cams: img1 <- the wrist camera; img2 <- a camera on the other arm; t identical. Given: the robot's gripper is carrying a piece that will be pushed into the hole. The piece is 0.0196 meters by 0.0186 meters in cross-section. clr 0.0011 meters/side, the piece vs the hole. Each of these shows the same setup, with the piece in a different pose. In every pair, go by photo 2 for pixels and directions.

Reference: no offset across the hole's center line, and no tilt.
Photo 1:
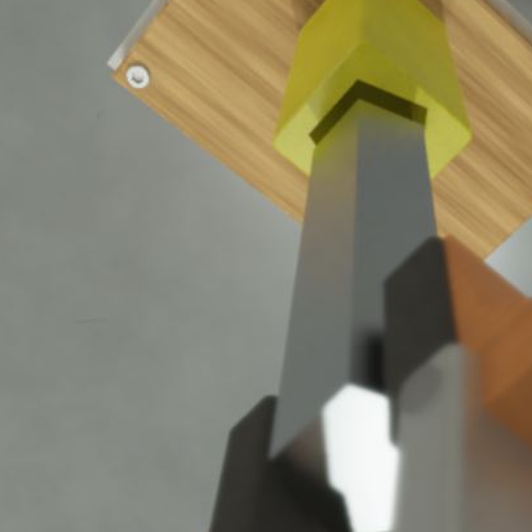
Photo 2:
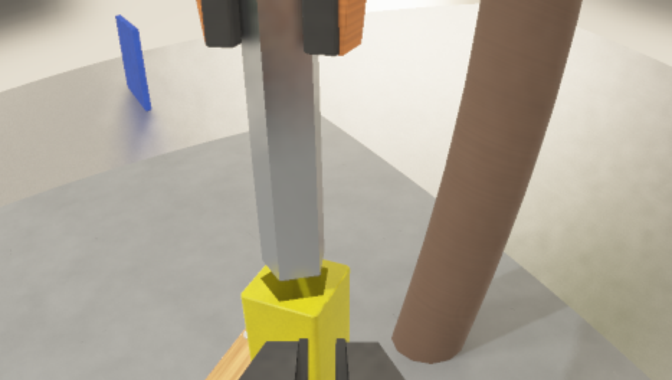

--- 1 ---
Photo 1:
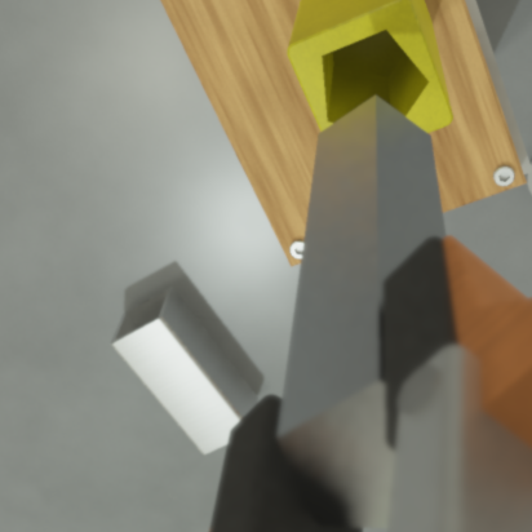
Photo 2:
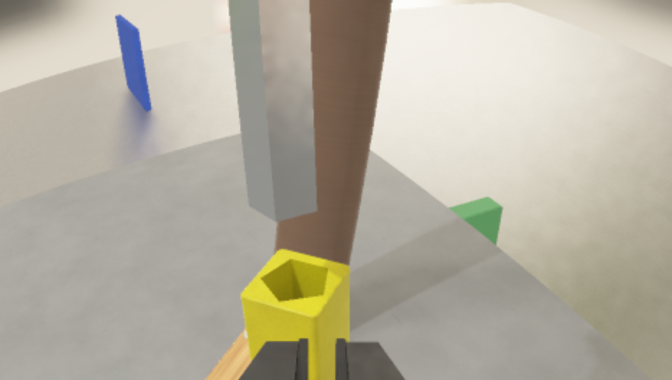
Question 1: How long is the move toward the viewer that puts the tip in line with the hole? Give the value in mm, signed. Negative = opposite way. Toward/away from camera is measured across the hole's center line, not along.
-2
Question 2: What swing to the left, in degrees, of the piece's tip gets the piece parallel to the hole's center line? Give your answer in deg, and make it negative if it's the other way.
0
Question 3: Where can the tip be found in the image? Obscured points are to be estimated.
[285, 202]
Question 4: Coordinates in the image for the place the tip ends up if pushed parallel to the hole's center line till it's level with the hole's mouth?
[291, 284]
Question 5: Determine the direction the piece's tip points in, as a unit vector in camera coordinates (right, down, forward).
[0.03, 0.71, 0.70]
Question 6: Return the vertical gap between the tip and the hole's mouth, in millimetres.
29 mm

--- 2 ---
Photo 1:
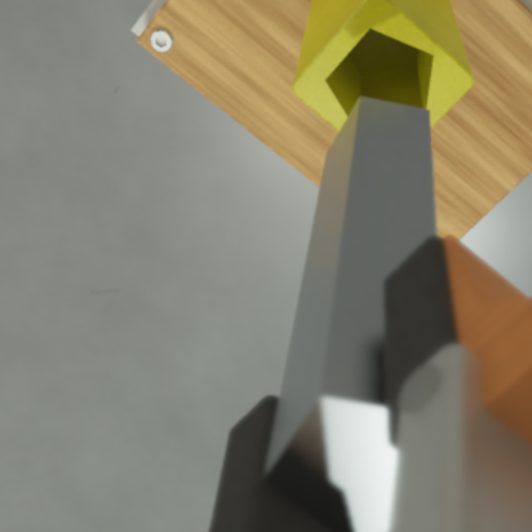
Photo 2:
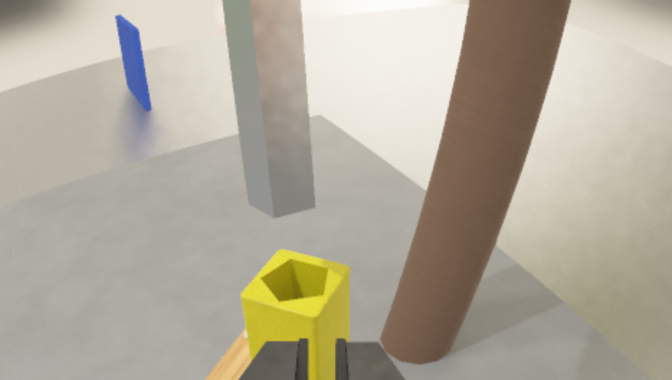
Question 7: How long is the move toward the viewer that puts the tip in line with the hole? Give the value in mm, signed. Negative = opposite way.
0
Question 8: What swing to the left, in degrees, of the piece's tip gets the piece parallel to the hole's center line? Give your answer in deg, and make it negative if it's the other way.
2
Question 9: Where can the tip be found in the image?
[284, 200]
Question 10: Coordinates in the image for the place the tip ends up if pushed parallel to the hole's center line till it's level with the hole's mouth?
[290, 281]
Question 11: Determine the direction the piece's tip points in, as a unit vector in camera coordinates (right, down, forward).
[0.05, 0.73, 0.68]
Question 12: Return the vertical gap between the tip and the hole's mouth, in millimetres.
29 mm

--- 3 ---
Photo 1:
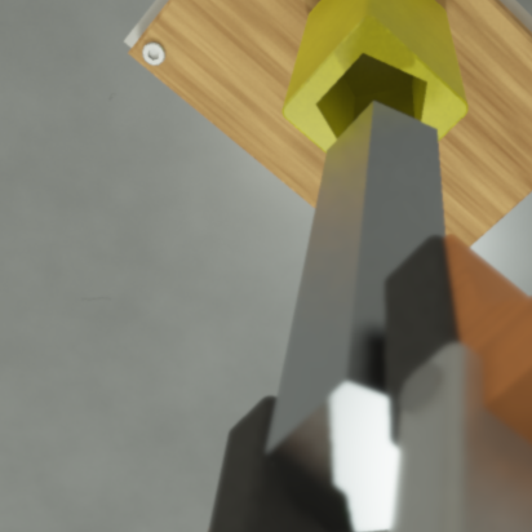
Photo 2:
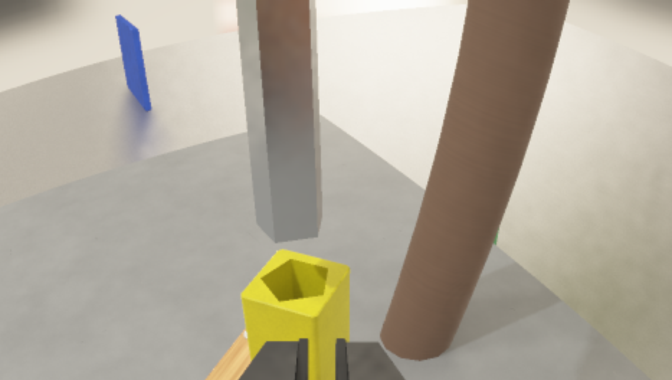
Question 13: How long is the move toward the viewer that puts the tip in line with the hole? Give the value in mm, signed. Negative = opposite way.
-2
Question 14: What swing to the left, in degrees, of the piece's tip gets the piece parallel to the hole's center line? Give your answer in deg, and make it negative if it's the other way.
0
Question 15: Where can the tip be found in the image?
[291, 224]
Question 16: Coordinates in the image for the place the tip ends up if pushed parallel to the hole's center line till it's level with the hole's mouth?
[295, 284]
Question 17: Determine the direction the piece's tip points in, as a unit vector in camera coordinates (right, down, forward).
[0.03, 0.73, 0.68]
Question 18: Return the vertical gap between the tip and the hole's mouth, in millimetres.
22 mm

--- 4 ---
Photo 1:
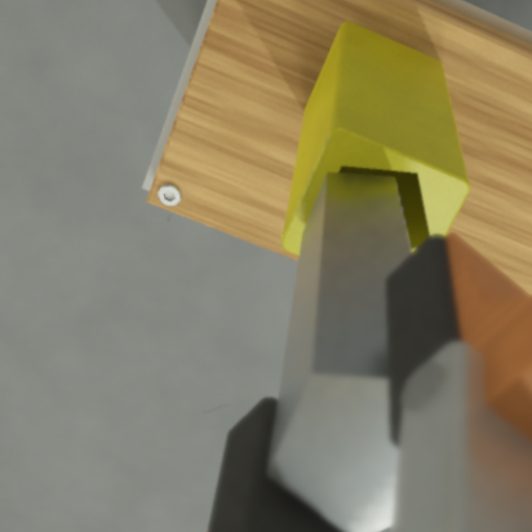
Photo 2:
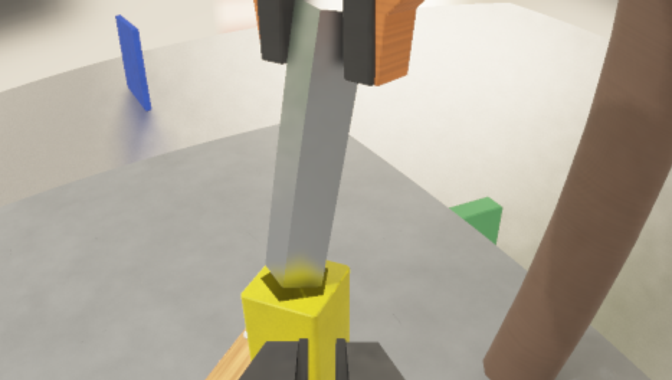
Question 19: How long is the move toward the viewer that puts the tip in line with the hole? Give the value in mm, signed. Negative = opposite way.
3
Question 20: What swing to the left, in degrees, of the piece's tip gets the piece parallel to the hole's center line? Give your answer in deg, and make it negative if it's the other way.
-9
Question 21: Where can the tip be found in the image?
[297, 270]
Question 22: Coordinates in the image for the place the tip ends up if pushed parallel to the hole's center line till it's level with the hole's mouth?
[297, 274]
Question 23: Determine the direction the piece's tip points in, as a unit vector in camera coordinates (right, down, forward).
[-0.14, 0.69, 0.71]
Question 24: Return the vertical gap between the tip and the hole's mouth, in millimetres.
2 mm
